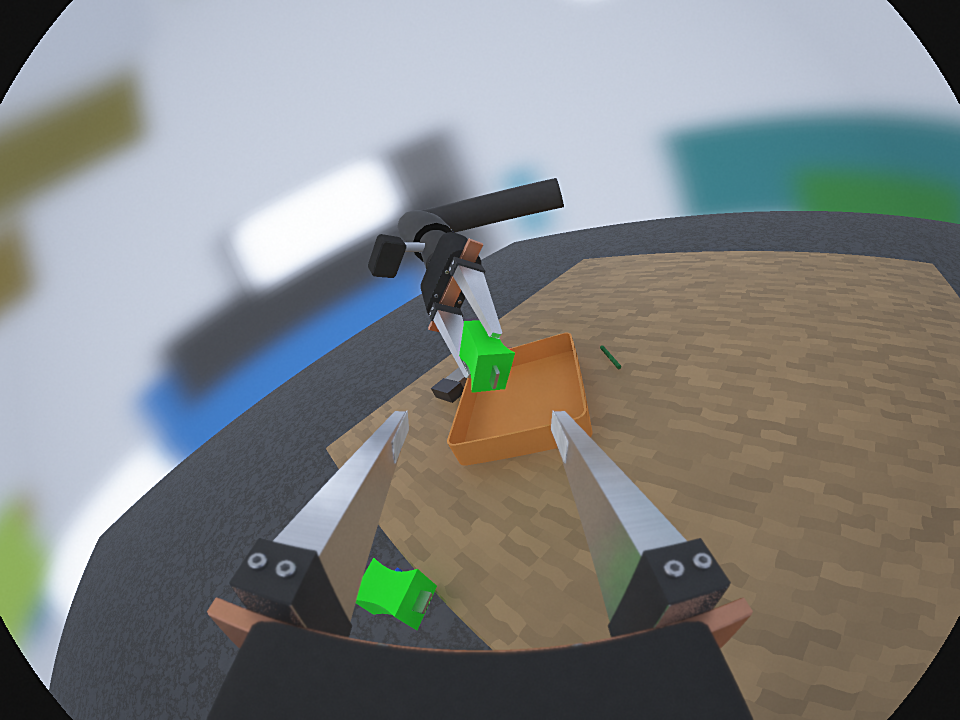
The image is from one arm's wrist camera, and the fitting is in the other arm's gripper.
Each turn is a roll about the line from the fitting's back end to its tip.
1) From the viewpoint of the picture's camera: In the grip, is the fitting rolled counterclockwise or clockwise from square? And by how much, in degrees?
17° counterclockwise
